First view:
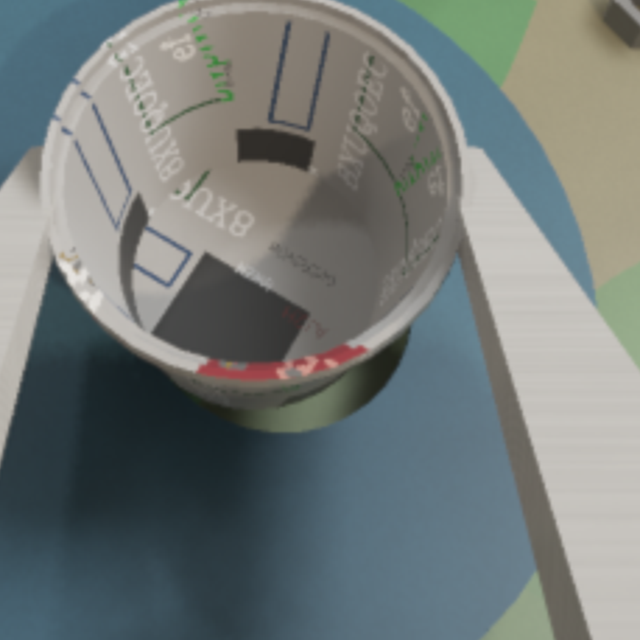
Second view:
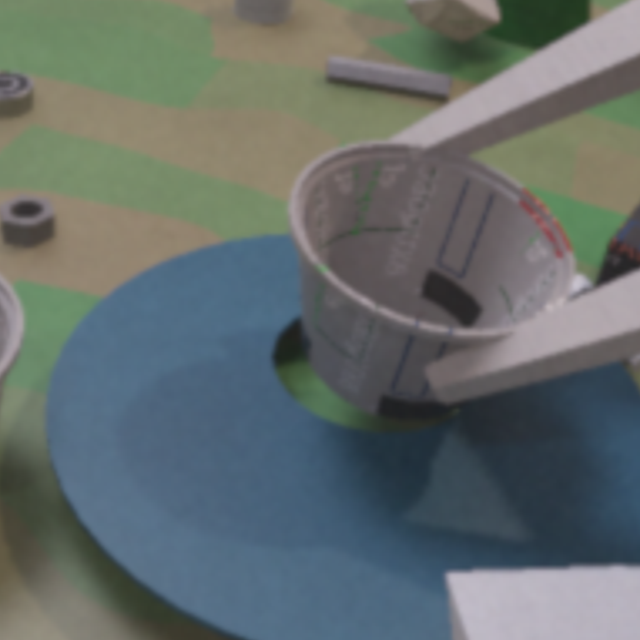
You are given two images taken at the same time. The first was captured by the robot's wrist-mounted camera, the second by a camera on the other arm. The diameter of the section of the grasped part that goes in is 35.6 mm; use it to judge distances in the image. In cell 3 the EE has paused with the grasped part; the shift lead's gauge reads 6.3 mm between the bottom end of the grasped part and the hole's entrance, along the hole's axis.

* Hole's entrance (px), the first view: (274, 285)
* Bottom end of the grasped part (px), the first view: (255, 275)
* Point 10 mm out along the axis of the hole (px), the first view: (285, 250)
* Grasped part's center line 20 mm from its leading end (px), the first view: (255, 204)
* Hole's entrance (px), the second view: (372, 363)
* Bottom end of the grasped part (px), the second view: (392, 350)
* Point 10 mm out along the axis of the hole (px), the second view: (380, 323)
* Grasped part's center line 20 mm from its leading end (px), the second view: (419, 274)
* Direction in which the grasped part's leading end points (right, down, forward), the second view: [-0.18, 0.66, 0.73]
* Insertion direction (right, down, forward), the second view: [-0.10, 0.75, 0.65]
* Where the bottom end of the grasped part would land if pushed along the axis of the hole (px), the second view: (387, 374)
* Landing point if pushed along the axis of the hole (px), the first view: (249, 296)
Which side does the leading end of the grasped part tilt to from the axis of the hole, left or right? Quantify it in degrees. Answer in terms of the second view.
6° left
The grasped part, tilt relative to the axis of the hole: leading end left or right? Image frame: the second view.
Left
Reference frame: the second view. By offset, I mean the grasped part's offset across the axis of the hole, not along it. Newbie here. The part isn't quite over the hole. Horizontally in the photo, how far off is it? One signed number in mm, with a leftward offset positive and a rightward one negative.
-3 mm
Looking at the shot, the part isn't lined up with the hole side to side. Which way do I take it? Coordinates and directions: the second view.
Left
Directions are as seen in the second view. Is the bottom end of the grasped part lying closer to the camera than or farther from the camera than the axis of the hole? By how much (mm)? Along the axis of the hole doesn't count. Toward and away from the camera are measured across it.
3 mm closer
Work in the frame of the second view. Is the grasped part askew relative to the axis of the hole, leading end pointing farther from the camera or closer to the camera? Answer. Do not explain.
Farther
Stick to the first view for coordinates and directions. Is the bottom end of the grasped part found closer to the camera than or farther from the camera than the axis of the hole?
Closer
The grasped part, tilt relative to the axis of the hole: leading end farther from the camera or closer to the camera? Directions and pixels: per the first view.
Farther
